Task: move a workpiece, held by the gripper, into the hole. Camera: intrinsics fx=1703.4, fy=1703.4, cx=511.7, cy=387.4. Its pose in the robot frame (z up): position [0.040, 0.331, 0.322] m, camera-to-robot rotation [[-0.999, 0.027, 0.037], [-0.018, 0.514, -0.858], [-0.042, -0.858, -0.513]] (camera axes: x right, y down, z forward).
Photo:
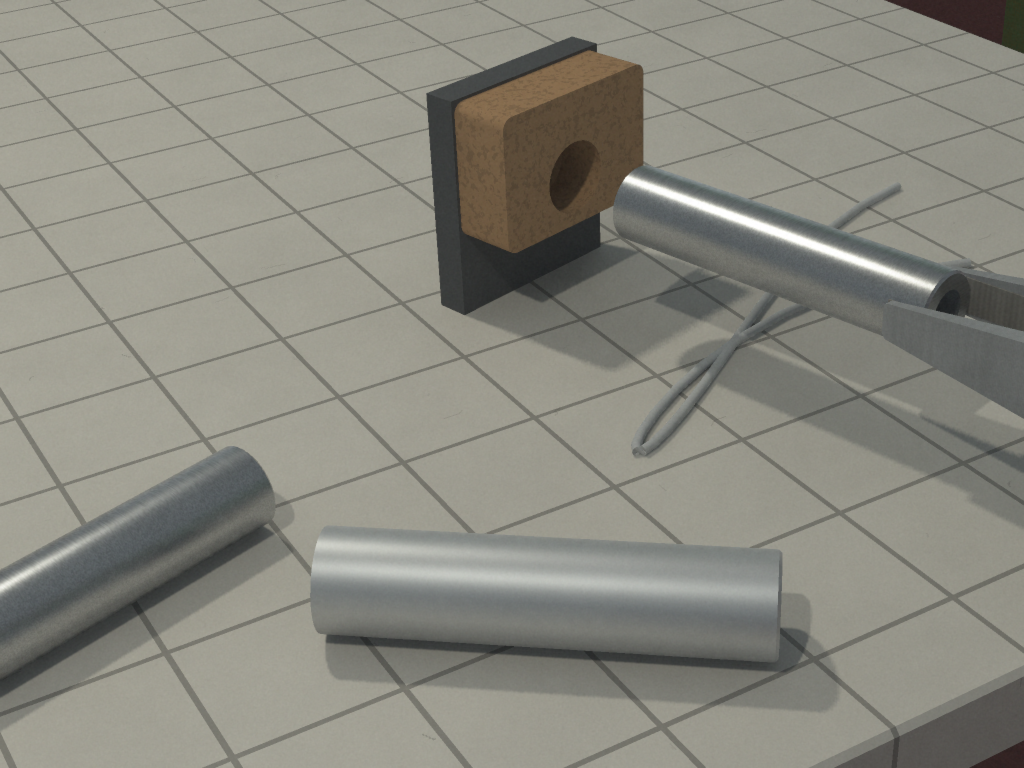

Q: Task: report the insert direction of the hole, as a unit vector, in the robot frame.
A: [0.72, -0.69, 0.00]
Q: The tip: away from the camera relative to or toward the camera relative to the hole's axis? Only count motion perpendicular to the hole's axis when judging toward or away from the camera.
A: toward
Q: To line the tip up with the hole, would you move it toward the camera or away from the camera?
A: away
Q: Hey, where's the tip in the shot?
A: [638, 202]
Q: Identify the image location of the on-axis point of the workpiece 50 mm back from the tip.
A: [745, 240]
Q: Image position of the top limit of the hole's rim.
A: [588, 141]
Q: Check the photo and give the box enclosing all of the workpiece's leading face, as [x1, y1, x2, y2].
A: [612, 165, 663, 239]
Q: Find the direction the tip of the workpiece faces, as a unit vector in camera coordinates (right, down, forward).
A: [-0.71, -0.34, 0.62]
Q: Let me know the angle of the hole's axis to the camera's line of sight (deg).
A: 51 deg
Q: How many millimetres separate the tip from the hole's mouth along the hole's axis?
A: 36.3 mm
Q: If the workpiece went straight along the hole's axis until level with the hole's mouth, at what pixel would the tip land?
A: [567, 177]
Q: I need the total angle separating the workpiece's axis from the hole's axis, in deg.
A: 0 deg
